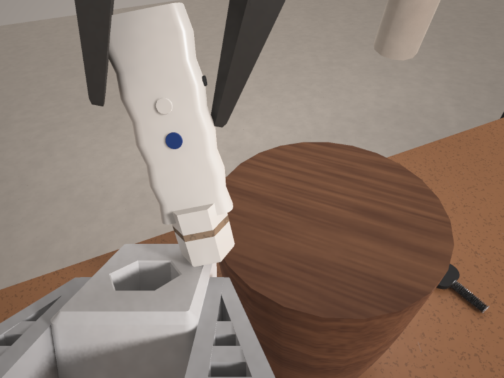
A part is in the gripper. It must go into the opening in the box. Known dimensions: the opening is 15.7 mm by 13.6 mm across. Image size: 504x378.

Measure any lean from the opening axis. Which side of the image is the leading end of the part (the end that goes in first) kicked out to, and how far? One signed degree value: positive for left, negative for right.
-13°
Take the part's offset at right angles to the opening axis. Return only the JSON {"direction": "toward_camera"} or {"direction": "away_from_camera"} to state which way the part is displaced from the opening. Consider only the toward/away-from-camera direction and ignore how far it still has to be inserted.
{"direction": "away_from_camera"}
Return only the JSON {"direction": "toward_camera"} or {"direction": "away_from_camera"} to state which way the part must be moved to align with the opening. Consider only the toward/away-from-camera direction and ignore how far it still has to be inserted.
{"direction": "toward_camera"}
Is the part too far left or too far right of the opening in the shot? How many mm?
Right, 14.8 mm
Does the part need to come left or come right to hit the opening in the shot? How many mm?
Left, 14.8 mm
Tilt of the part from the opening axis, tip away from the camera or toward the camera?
Away
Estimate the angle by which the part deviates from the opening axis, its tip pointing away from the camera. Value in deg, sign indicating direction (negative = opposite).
9
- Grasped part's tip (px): (208,250)
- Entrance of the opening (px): (145,274)
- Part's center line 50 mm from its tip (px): (147,33)
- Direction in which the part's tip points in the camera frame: [0.18, 0.90, 0.40]
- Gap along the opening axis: 1.7 mm
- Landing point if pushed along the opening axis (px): (208,257)
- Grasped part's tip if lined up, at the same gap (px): (144,267)
